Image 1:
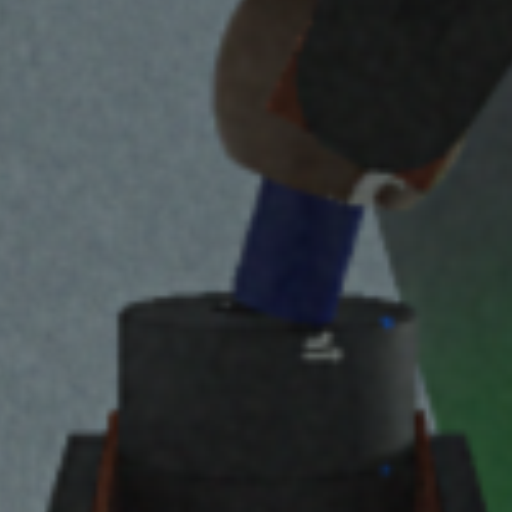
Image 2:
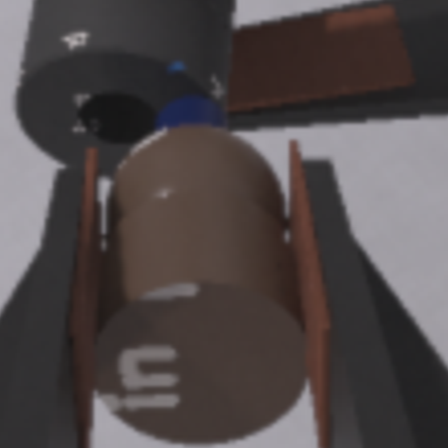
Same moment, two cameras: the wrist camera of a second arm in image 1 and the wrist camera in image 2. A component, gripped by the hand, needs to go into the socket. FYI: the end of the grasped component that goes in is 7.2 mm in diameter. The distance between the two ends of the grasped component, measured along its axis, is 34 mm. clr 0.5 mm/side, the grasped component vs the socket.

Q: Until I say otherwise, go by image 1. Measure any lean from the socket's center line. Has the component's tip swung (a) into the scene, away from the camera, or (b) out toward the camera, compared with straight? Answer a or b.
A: a

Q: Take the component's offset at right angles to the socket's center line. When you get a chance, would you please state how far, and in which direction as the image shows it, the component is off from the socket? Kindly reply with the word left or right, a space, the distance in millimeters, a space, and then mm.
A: right 1 mm

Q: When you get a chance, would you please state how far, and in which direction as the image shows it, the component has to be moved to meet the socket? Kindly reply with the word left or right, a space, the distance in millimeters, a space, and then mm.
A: left 1 mm

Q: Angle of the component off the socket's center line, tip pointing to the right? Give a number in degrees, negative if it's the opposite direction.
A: -15

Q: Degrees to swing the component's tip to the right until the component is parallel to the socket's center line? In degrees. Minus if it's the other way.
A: 15

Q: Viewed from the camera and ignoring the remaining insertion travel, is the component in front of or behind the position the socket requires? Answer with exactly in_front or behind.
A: in_front

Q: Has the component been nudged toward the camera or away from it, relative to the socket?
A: Toward it

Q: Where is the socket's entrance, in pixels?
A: (267, 308)

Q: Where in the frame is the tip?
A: (281, 305)

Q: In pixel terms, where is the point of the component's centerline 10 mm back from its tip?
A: (322, 162)

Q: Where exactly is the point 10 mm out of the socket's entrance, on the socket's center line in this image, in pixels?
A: (267, 164)

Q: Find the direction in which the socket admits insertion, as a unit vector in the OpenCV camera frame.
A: [0.00, 0.98, 0.22]

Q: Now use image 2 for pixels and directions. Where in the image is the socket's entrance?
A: (118, 119)

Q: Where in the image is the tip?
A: (192, 125)

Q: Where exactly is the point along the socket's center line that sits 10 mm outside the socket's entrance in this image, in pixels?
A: (106, 200)

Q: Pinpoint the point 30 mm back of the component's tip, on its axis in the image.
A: (199, 331)

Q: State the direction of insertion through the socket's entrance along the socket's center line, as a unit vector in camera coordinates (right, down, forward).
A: [0.09, -0.79, 0.61]

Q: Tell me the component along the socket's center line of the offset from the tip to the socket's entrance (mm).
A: 1 mm

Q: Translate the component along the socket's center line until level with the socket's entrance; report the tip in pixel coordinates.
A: (193, 116)

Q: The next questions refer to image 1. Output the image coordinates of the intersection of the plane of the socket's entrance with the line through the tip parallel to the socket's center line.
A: (281, 322)
